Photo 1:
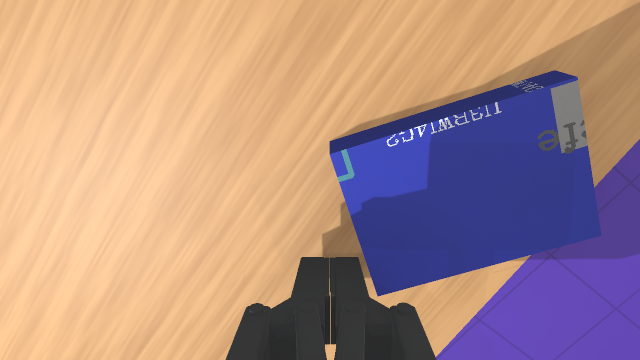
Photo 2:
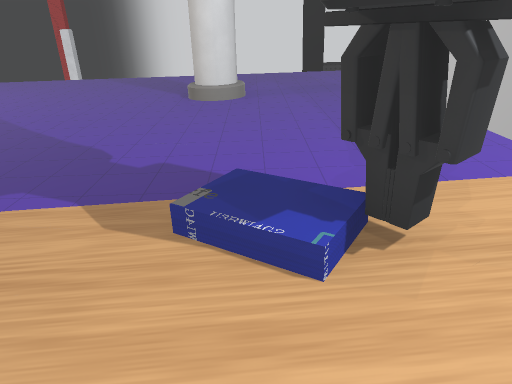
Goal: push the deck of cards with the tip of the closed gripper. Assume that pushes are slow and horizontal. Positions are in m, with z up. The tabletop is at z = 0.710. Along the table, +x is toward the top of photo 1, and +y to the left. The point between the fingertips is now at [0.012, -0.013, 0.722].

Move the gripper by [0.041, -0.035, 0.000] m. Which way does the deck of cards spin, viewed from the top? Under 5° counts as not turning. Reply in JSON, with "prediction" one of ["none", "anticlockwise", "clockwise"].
{"prediction": "clockwise"}

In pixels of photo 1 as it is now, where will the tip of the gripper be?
[431, 178]
